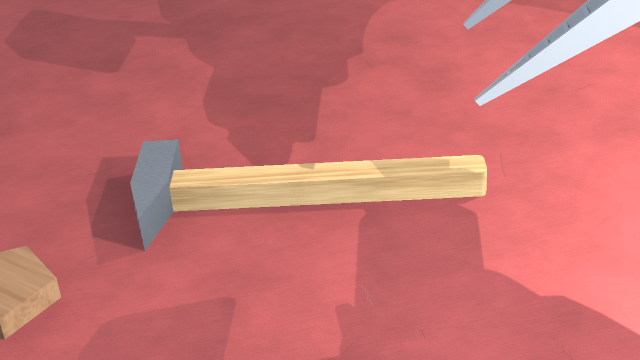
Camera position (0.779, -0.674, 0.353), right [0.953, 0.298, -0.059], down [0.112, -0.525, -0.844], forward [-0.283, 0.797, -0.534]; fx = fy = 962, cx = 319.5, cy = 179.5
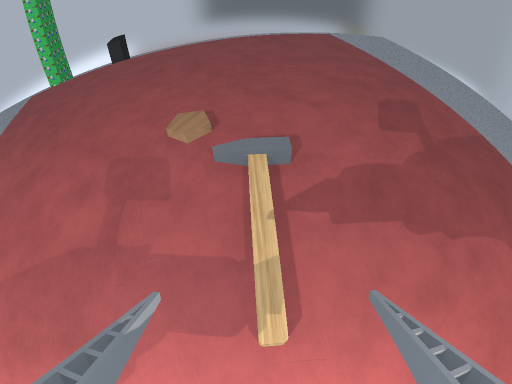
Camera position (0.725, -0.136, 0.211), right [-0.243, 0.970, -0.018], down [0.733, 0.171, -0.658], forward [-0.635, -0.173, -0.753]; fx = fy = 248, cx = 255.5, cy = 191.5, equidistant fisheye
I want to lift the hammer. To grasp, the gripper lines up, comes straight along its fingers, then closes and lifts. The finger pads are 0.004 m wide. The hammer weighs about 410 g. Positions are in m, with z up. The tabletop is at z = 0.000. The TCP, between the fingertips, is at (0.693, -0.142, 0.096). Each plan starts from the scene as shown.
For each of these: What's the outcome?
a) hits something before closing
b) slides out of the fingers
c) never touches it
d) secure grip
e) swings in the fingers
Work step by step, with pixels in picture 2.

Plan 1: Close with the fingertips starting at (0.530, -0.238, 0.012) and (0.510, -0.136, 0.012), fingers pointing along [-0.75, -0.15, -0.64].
Open fingertips: (215, 166) and (303, 169)
Their height above the table: 0.012 m
Way in: clear.
The fingers overlap it by 0.012 m from their tips.
Width at the pads: 0.023 m
Once gripped, the pads press on it about 10° from head-on.
Weight: about 410 g
Center of mass: (259, 159)
The pads can hold that.
Answer: d

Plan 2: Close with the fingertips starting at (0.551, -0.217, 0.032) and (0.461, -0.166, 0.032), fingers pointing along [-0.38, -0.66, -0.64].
Open fingertips: (224, 169) and (286, 128)
Their height above the table: 0.032 m
Way in: clear.
Between the pads: nothing. They close 0.007 m to the side of it.
Answer: c
